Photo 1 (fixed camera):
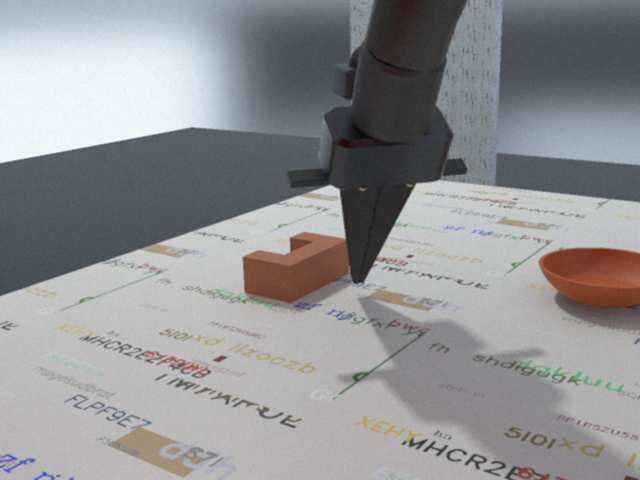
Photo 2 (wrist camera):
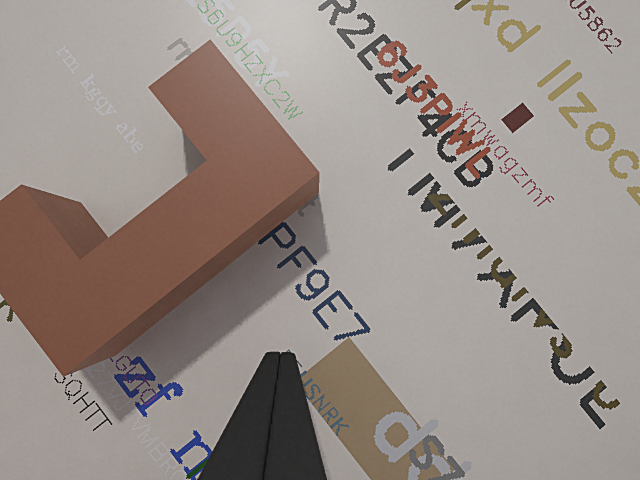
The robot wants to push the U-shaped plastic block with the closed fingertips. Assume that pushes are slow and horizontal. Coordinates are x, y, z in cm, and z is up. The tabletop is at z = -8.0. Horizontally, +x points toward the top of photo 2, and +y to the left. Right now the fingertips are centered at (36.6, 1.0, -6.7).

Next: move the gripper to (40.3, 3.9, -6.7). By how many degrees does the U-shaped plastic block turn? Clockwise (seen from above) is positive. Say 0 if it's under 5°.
0

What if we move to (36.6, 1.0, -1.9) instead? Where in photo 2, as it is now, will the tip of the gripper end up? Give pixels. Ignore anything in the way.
(260, 410)

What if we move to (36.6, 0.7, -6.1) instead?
(286, 367)

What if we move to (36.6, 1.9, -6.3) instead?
(248, 365)

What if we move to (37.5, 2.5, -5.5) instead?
(219, 340)

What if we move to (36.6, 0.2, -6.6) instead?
(307, 363)
